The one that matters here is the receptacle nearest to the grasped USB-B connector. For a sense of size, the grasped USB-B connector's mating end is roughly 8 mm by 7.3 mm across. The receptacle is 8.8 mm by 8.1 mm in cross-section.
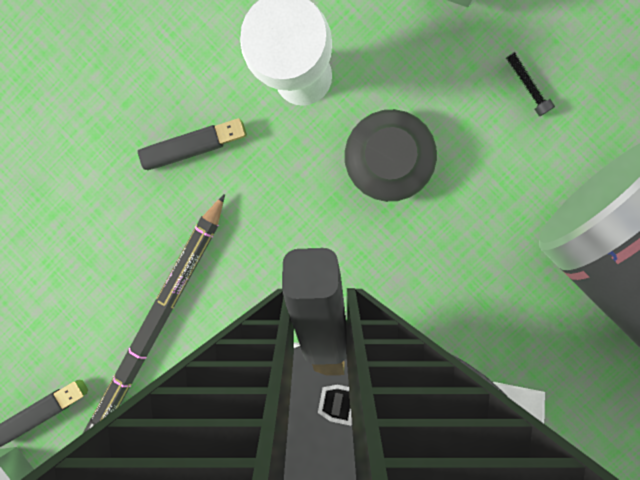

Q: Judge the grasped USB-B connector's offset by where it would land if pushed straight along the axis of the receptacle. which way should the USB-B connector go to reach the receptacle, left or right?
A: right
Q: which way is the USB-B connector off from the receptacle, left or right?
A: left
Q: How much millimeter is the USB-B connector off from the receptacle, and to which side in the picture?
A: 3.5 mm to the left
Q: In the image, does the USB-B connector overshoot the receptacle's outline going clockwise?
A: No.
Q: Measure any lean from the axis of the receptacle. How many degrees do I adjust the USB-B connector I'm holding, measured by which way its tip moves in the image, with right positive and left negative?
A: -6°
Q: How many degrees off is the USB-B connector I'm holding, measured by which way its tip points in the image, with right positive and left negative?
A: 6°
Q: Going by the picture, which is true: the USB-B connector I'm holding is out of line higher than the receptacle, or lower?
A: higher
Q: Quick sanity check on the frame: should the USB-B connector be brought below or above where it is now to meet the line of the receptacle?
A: Below
